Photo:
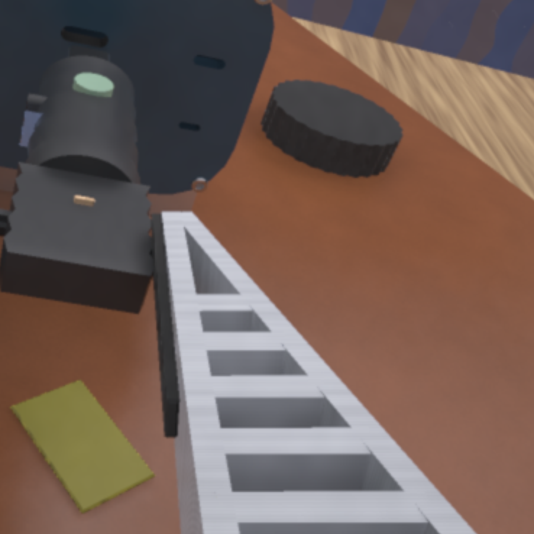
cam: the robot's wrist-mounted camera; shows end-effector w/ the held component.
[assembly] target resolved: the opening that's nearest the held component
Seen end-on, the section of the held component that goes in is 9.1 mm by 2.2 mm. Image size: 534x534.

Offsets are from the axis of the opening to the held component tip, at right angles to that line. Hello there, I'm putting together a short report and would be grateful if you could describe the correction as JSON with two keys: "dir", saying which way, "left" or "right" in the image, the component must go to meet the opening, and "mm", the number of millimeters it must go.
{"dir": "left", "mm": 1.3}

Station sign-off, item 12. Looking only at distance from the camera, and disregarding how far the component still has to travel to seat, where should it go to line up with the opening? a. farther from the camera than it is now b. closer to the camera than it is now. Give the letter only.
b

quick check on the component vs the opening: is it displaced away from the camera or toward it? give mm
away from the camera, 2.4 mm

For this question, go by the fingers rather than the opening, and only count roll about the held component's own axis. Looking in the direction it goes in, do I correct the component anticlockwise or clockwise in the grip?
anticlockwise

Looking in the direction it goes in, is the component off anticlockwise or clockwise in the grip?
clockwise

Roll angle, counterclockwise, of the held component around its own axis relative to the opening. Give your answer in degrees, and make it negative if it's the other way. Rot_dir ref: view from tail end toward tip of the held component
0

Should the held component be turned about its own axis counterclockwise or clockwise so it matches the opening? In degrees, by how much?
0°

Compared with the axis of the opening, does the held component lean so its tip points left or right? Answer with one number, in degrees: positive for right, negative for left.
0
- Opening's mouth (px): [84, 36]
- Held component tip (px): [89, 53]
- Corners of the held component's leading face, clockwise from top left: [70, 44], [109, 52], [107, 61], [69, 53]
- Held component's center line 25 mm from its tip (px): [86, 105]
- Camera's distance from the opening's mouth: 16.5 cm
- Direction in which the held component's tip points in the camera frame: [0.00, -0.56, 0.83]
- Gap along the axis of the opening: 2.9 mm
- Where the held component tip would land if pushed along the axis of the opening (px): [89, 47]
